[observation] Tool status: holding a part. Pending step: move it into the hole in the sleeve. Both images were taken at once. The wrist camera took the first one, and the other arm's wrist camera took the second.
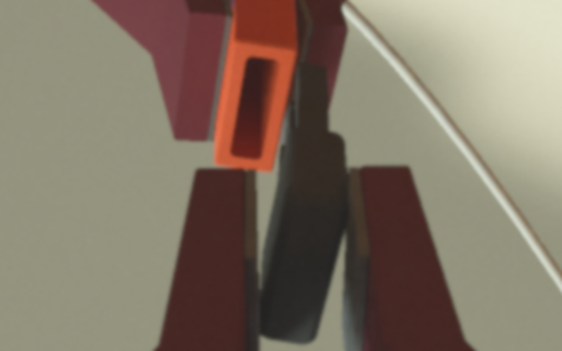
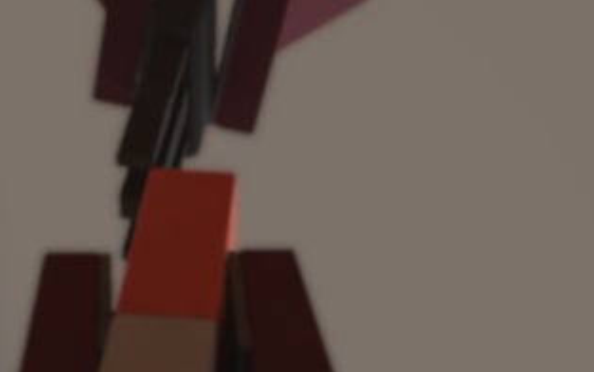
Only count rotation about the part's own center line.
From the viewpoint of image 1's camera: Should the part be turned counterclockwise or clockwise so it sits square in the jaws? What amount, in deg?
11° counterclockwise
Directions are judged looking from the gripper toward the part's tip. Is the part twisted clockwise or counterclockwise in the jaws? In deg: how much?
11° clockwise
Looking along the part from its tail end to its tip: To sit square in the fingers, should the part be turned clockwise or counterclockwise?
counterclockwise
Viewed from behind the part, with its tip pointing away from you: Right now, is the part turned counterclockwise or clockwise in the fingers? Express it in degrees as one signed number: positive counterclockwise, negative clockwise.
-11
